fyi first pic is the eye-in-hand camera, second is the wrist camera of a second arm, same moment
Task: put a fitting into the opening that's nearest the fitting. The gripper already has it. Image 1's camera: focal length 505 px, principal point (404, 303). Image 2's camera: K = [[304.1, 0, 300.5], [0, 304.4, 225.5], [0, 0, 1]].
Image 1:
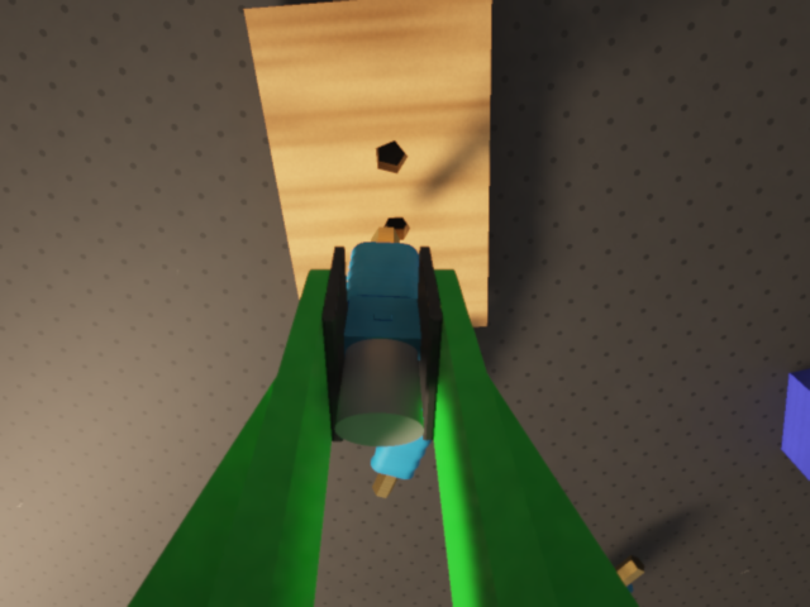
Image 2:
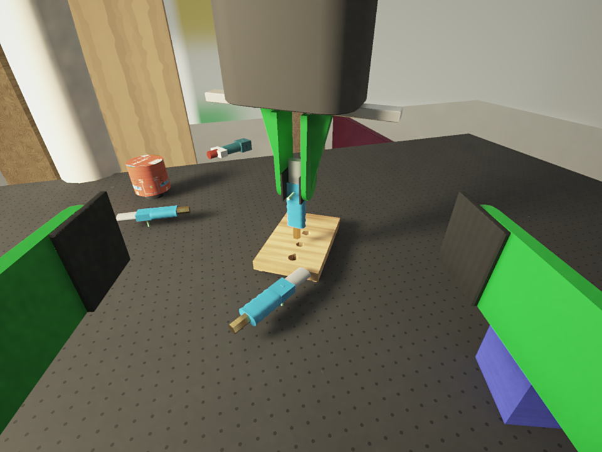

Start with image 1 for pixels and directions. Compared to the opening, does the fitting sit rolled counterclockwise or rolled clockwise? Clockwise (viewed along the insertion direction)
clockwise

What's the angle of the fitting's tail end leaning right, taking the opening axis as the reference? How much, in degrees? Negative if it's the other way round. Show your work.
Leading end at (385, 238)
50 mm back along its center line: (381, 360)
If it were straight, that would be at (375, 357)
The difference has a component of 6.4 px right
At about 6.41 px/mm, that's 6.4 / 6.41 = 1.0 mm
Its tail end leans asin(1.0 / 50) = 1° that way, so its leading end points left
=> 1

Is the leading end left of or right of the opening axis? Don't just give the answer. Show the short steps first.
Leading end at (385, 238), opening at (396, 228)
Gap along the axis ≈ 6.7 mm
Pushed straight in, it lands at (386, 228)
Its miss has a component of 9.9 px left
Scale that way ≈ 3.94 px/mm
Offset = 9.9 / 3.94 = 2.5 mm
=> left
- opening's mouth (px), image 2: (299, 244)
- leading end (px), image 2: (296, 237)
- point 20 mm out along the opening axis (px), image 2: (299, 223)
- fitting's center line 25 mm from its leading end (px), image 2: (296, 210)
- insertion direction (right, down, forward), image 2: [0.02, 0.85, 0.53]
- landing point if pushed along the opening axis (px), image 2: (297, 243)

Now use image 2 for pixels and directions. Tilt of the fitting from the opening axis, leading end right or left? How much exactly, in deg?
1 degree left

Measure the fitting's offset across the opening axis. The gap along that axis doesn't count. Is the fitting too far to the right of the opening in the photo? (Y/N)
N

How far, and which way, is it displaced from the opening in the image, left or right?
2.3 mm left
